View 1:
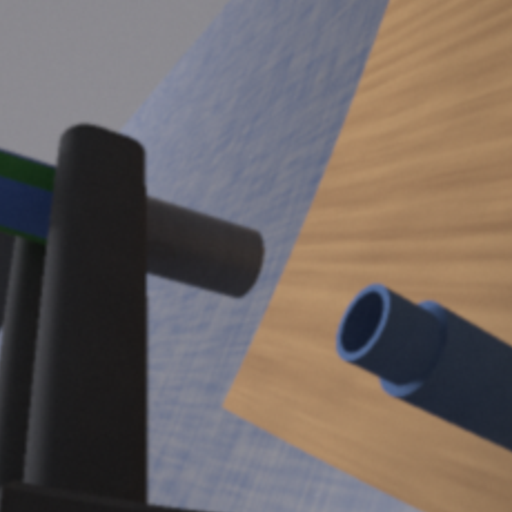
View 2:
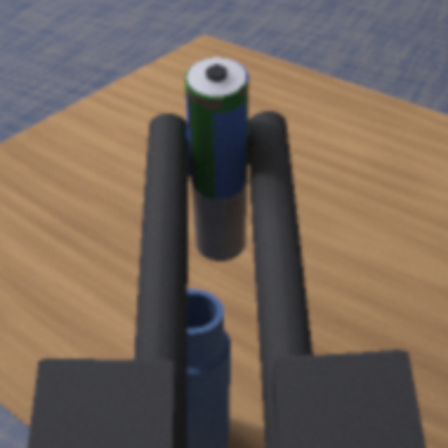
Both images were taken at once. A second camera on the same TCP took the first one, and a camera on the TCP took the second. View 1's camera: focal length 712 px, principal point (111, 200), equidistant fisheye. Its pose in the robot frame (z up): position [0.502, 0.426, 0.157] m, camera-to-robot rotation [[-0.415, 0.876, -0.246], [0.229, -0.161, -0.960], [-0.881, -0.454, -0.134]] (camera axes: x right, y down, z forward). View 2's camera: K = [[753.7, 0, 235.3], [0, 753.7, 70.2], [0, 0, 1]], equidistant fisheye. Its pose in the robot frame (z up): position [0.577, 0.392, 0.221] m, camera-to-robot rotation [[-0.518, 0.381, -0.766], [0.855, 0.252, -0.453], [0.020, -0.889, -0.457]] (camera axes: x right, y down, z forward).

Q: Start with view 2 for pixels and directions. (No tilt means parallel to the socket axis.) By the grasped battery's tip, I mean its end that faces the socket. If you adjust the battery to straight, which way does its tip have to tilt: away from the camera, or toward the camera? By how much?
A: Toward the camera, 12 degrees
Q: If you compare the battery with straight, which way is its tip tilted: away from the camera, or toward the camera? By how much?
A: Away from the camera, 12 degrees
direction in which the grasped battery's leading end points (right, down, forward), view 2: [0.00, 0.77, 0.64]
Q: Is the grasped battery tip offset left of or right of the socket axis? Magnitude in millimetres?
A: right, 6.2 mm
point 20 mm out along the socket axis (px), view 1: (268, 273)
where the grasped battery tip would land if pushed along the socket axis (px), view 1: (386, 337)
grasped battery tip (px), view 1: (247, 264)
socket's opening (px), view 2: (192, 310)
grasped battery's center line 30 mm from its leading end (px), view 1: (54, 206)
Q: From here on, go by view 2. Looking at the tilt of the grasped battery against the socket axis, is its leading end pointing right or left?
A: right
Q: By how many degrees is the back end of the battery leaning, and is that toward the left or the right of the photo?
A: 2°, toward the left.
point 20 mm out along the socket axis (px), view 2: (191, 246)
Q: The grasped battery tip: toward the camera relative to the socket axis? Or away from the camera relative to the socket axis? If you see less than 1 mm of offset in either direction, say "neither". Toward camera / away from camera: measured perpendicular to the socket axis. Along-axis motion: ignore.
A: toward
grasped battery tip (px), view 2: (220, 242)
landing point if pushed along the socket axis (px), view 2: (219, 333)
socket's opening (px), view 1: (361, 321)
